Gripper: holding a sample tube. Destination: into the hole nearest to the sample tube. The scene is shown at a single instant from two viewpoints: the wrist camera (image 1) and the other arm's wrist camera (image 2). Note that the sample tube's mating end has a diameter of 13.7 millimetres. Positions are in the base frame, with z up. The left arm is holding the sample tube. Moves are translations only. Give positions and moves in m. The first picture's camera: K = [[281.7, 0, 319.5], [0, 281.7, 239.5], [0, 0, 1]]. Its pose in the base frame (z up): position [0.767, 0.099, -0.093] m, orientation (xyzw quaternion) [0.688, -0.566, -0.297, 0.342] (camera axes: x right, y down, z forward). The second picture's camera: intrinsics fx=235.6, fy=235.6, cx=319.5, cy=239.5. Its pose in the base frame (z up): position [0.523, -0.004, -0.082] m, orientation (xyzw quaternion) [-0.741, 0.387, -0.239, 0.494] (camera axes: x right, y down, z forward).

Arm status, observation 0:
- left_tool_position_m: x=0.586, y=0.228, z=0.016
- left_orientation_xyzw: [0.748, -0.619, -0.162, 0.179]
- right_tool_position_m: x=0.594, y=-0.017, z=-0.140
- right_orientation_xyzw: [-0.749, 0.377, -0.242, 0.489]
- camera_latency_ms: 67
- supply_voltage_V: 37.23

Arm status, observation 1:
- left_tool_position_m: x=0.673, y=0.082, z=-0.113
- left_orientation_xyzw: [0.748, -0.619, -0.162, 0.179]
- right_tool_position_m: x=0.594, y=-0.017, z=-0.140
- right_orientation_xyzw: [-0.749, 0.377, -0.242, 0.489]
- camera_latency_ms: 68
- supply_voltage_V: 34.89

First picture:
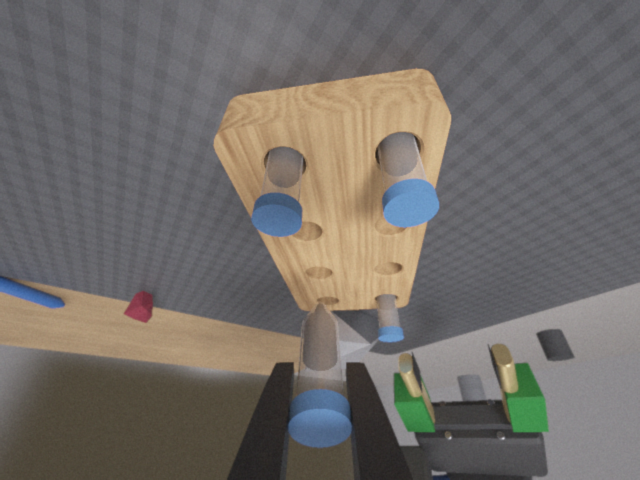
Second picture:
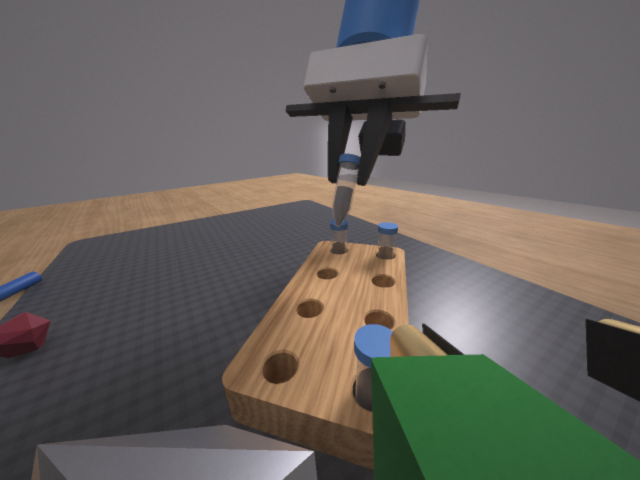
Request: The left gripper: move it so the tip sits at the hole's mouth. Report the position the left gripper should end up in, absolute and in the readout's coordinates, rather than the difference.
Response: x=0.669, y=0.089, z=-0.152

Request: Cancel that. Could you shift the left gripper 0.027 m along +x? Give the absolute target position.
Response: x=0.700, y=0.082, z=-0.113
